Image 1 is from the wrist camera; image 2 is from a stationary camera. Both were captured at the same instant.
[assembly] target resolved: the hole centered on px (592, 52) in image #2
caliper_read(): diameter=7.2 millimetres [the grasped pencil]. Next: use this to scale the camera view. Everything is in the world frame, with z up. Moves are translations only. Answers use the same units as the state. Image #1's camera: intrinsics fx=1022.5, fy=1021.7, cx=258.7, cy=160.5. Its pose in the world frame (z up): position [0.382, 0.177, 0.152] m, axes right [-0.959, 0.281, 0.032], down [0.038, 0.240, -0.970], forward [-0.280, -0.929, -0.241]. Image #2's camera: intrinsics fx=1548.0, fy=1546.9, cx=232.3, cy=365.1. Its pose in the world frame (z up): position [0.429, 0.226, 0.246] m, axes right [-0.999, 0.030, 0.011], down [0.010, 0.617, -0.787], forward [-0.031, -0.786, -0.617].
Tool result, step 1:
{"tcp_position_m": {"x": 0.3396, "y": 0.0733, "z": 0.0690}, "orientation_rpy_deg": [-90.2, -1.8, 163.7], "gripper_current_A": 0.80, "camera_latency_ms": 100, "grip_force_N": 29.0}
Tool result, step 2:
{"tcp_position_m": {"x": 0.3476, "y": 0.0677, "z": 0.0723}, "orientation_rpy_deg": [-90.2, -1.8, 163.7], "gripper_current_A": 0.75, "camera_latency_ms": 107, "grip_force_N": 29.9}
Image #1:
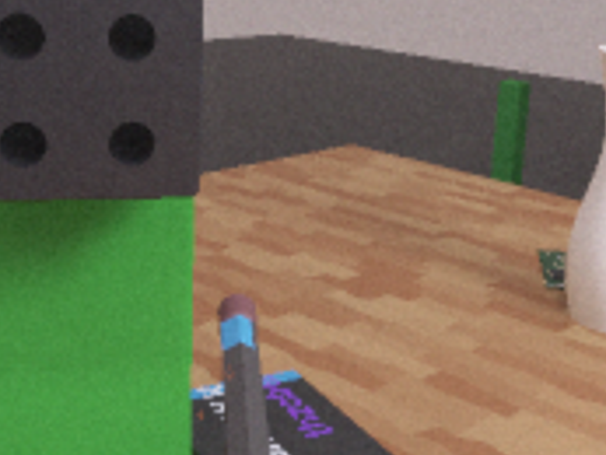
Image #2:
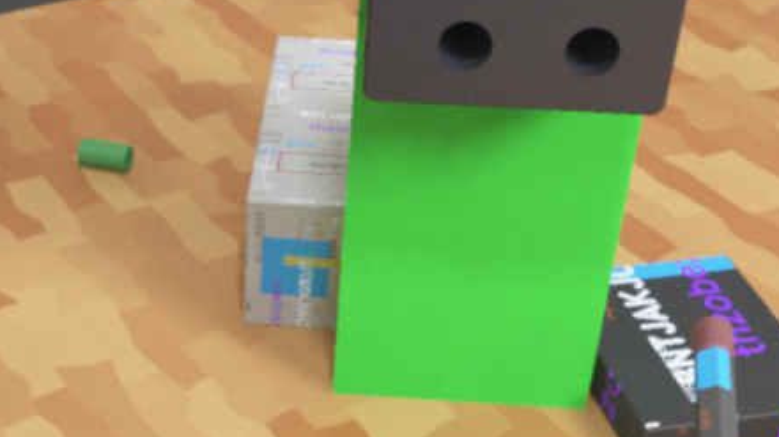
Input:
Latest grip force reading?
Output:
29.9 N
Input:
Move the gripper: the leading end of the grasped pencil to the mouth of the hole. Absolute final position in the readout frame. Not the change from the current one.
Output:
{"x": 0.3536, "y": -0.0160, "z": 0.0850}
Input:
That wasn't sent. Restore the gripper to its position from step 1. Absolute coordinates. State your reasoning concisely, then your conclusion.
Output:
Now at {"x": 0.3476, "y": 0.0677, "z": 0.0723}
Move by {"x": -0.0080, "y": 0.0056, "z": -0.0033}
x: 0.3476 - 0.0080 = 0.3396
y: 0.0677 + 0.0056 = 0.0733
z: 0.0723 - 0.0033 = 0.0690
=> {"x": 0.3396, "y": 0.0733, "z": 0.0690}
